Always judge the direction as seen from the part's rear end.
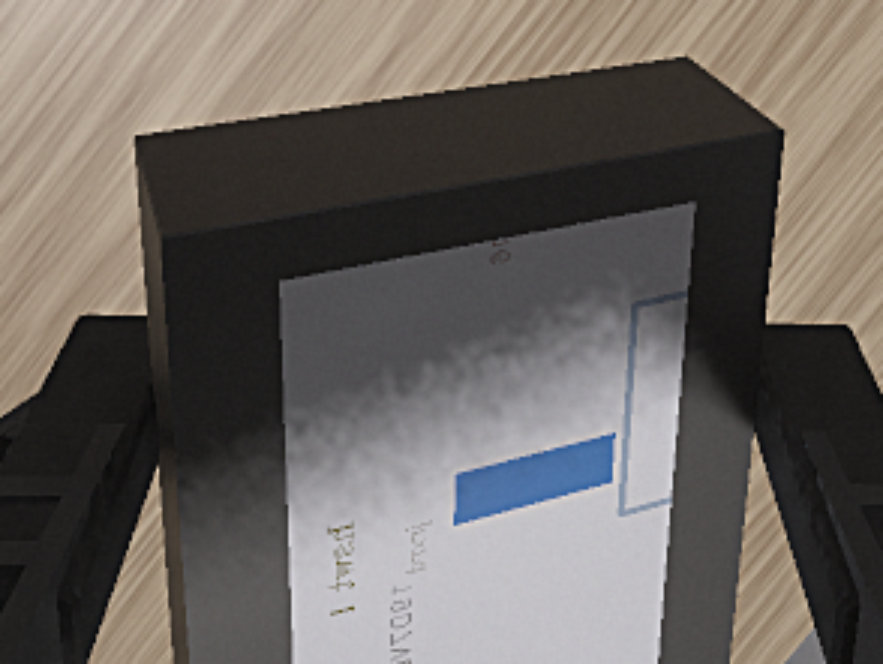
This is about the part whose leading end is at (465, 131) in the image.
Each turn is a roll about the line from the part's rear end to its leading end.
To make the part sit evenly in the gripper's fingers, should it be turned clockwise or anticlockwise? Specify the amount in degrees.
20.7 deg anticlockwise
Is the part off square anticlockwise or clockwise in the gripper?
clockwise
